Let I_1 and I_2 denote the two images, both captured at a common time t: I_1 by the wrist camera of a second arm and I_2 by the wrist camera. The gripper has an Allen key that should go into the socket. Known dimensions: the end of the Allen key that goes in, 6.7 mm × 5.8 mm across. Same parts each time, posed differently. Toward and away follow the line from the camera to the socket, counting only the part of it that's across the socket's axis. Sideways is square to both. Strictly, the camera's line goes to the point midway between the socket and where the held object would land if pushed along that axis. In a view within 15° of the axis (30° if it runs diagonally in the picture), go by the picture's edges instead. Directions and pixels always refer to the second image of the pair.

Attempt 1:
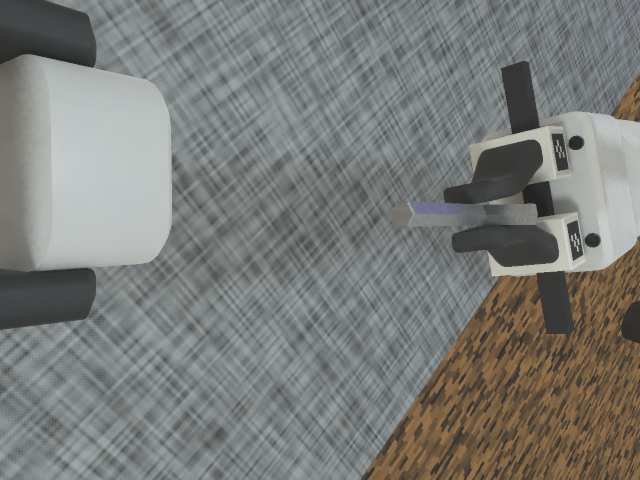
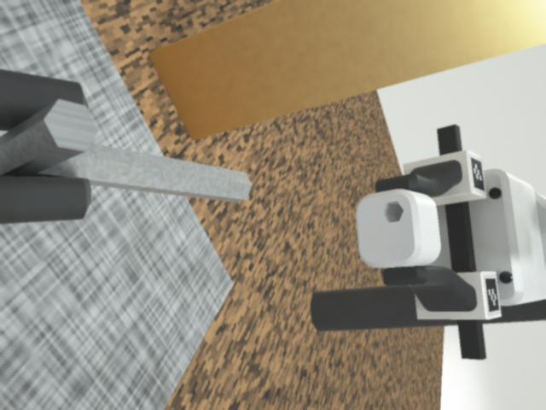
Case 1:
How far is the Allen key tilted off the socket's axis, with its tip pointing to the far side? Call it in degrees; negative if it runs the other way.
0
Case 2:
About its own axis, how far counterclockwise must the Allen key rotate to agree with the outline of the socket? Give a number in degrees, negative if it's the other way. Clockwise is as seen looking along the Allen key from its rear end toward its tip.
0
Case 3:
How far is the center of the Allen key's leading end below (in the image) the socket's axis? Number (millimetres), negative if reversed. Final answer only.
-0.3
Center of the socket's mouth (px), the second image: (392,211)
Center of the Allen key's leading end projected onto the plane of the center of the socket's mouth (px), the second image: (392,211)

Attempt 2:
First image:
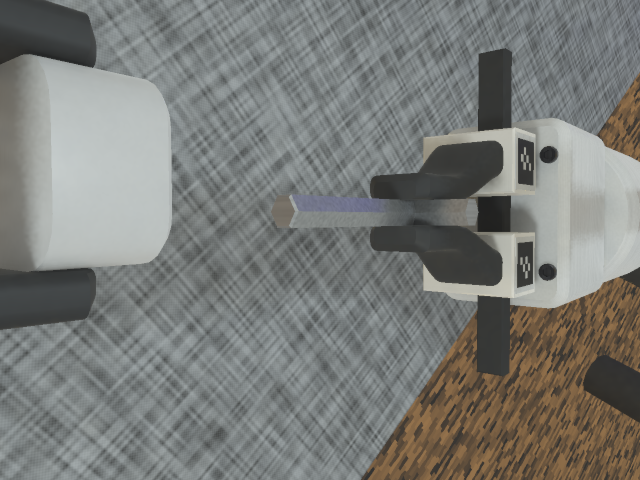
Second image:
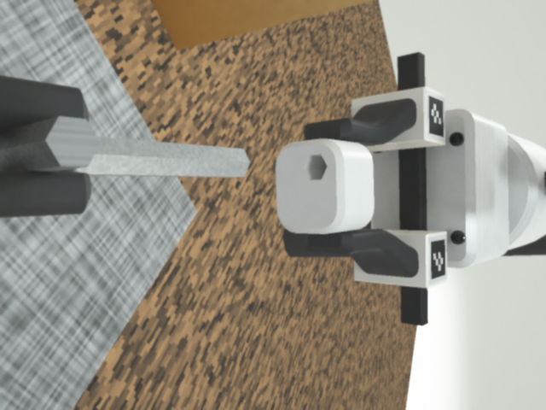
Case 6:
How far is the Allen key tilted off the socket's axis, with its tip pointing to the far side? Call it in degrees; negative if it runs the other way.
0
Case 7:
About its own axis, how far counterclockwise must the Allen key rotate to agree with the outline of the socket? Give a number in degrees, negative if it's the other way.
0
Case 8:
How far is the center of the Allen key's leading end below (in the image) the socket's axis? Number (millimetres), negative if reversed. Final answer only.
0.0
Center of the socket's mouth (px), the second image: (315,167)
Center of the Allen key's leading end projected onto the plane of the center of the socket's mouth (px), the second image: (315,167)

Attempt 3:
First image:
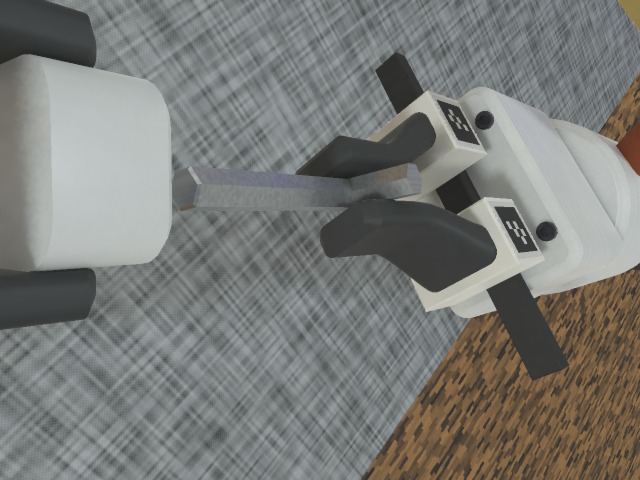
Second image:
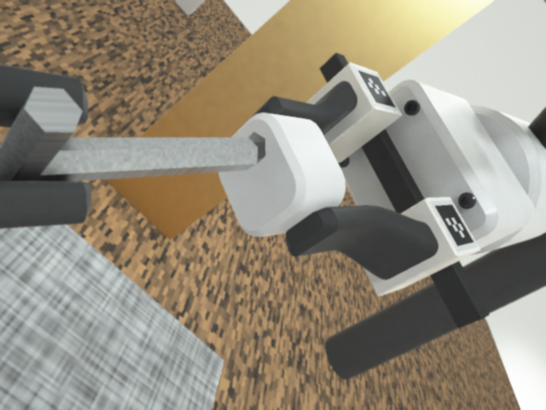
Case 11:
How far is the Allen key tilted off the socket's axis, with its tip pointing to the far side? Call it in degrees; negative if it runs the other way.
-3
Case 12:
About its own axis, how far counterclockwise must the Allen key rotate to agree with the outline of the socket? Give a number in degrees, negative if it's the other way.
10
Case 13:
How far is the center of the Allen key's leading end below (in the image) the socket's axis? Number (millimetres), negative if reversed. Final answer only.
1.2
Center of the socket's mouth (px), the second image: (254,148)
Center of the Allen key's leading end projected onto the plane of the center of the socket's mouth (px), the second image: (265,154)

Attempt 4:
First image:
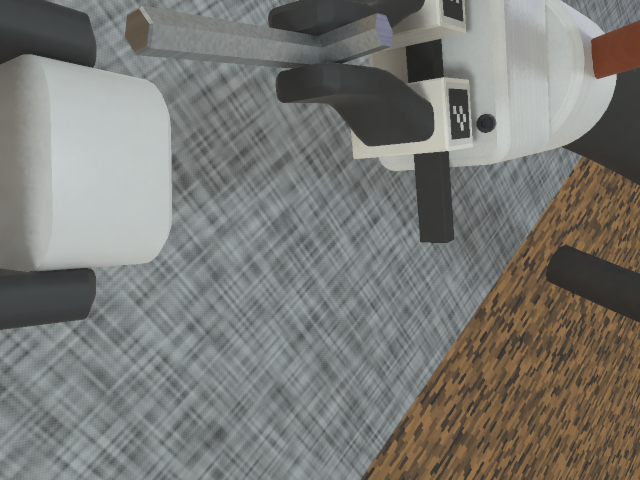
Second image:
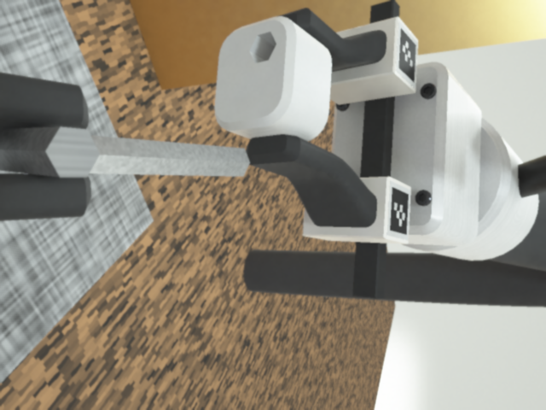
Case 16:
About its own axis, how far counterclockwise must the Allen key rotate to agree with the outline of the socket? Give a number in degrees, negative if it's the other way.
6
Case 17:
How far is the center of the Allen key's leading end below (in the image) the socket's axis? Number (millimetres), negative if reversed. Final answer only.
23.7
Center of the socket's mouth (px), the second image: (262,47)
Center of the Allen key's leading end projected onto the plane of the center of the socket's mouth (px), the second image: (243,163)

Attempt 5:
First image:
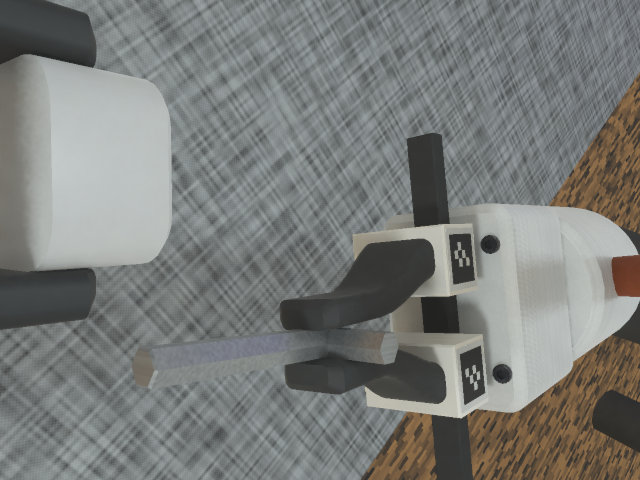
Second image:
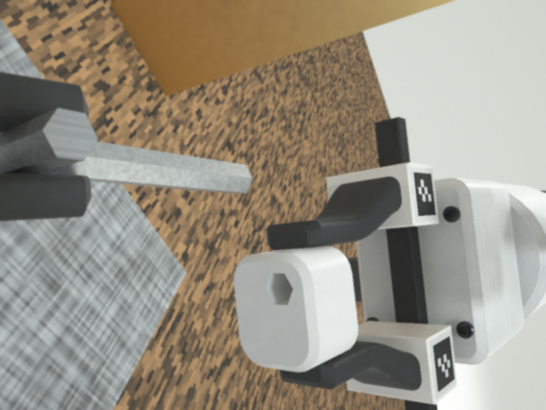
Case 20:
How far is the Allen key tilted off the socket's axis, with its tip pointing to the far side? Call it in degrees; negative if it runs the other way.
-1
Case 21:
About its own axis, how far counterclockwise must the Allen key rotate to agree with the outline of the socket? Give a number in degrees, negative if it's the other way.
3
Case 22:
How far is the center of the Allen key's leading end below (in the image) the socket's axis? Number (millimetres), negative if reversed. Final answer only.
-23.2
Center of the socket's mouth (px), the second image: (278,289)
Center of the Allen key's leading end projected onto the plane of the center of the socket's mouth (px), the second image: (249,180)
